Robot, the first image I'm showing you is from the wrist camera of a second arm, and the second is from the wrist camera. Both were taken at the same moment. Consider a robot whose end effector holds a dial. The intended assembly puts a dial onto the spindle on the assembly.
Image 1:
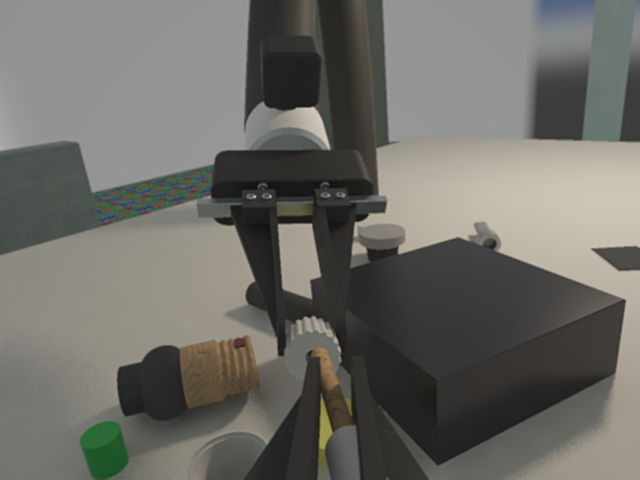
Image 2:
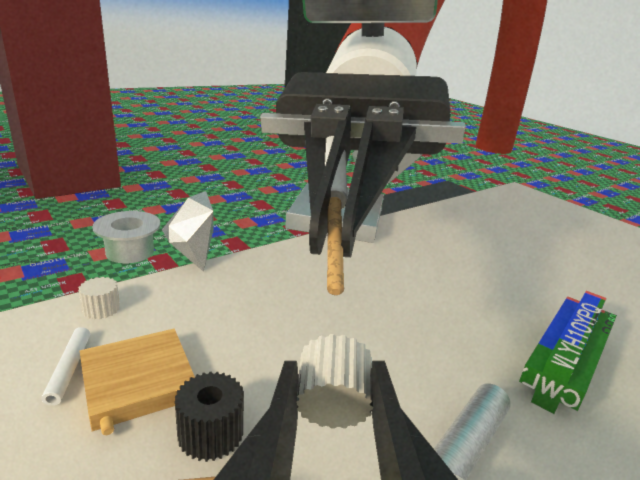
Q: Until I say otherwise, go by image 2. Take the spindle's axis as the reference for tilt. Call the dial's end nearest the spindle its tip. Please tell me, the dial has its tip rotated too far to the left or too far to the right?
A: Too far to the right.
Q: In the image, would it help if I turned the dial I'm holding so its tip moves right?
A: No
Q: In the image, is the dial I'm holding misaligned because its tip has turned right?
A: Yes
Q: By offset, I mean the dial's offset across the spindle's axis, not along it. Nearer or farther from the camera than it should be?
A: farther
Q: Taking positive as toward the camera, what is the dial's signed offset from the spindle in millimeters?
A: -9 mm
